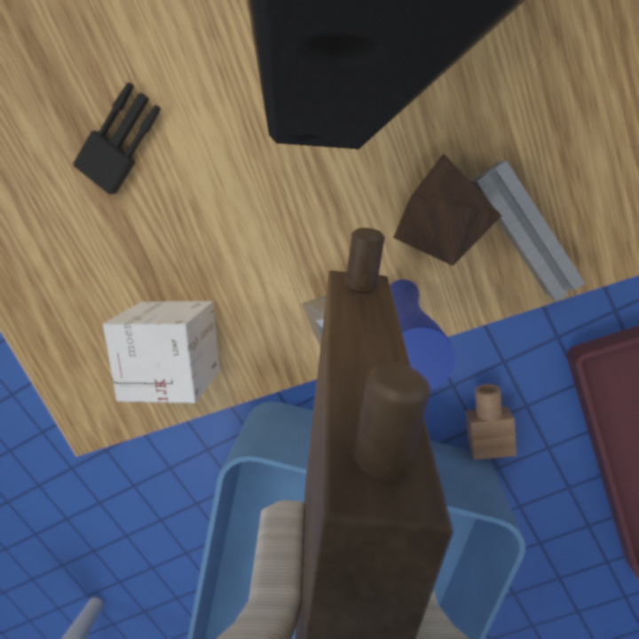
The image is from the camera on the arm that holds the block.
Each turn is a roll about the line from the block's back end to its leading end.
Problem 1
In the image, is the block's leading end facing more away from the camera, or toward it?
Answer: Toward
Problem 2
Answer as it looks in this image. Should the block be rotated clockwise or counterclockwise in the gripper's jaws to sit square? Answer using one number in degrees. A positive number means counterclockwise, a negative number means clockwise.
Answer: 1
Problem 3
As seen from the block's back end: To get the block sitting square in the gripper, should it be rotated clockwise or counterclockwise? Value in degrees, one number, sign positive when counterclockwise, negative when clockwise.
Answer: -1
